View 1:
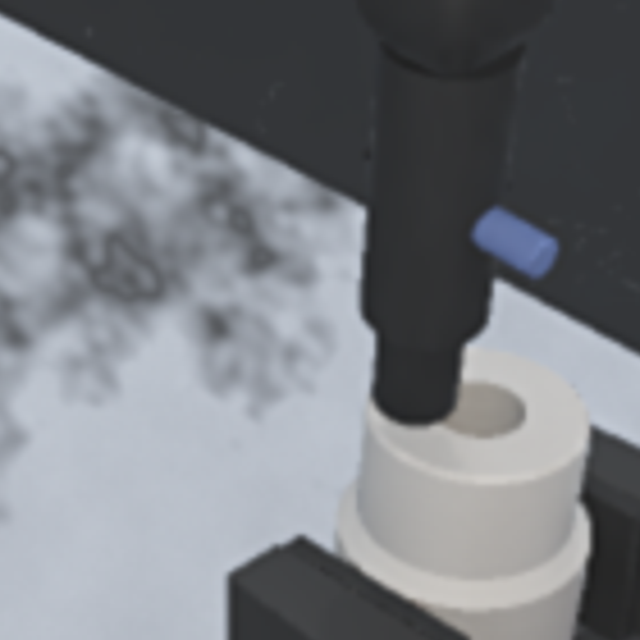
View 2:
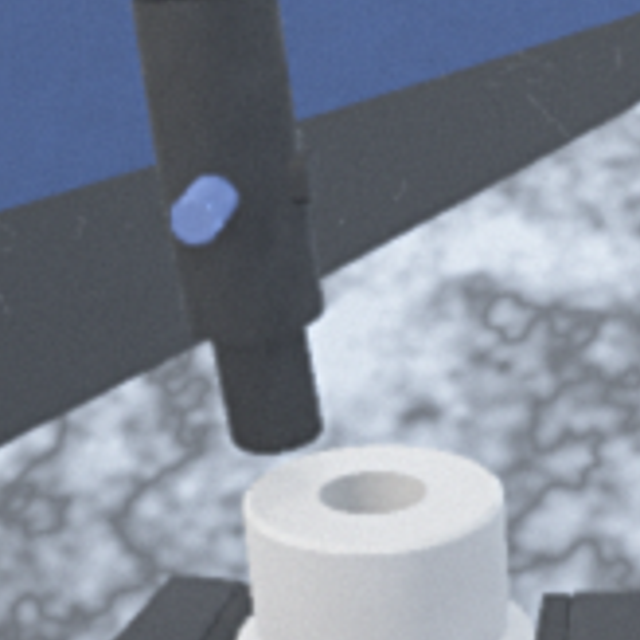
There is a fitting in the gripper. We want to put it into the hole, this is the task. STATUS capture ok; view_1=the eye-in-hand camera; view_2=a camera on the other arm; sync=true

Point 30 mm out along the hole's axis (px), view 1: [520, 39]
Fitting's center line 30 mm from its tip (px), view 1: [452, 36]
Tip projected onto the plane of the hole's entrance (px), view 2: [282, 481]
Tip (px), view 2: [278, 435]
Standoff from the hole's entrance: 3 mm
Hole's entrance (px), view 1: [478, 408]
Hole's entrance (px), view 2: [372, 492]
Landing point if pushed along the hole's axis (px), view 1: [410, 436]
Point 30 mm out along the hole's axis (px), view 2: [346, 33]

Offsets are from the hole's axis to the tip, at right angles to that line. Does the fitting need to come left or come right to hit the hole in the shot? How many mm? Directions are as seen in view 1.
Right, 5 mm

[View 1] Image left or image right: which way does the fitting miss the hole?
Image left
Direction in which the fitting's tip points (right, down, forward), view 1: [0.01, 0.80, 0.60]

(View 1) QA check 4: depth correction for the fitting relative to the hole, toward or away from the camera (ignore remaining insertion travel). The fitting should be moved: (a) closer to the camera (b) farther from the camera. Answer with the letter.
b

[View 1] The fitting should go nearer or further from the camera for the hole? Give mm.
Further, 4 mm.

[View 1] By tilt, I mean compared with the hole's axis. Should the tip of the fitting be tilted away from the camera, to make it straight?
No

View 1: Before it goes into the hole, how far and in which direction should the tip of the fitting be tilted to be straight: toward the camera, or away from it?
6° toward the camera
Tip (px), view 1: [414, 398]
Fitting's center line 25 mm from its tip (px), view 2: [214, 64]

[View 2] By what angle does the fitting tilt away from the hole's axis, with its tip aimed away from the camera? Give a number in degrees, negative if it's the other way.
3

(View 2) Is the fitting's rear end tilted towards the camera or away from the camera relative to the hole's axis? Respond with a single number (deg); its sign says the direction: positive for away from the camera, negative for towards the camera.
-3
